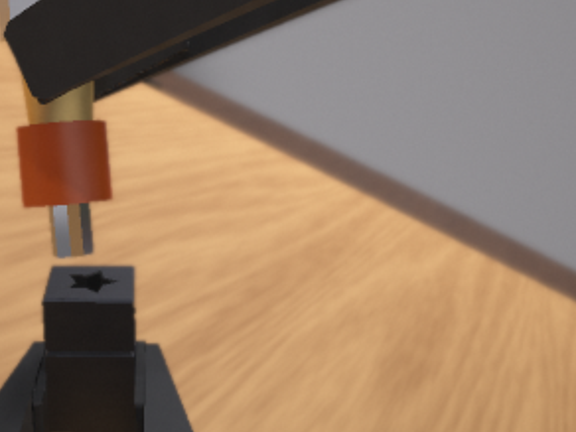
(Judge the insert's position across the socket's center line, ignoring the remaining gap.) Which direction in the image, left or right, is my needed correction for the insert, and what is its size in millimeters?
Right, 2 mm
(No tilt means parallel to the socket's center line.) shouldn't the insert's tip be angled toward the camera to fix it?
no
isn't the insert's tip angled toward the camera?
yes
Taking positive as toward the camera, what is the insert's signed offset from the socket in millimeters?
+4 mm
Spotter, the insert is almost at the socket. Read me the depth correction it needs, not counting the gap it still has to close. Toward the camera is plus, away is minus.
-4 mm
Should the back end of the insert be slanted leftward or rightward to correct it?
It should be slanted rightward.
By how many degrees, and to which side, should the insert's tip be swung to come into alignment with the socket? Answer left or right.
3.6 degrees, left
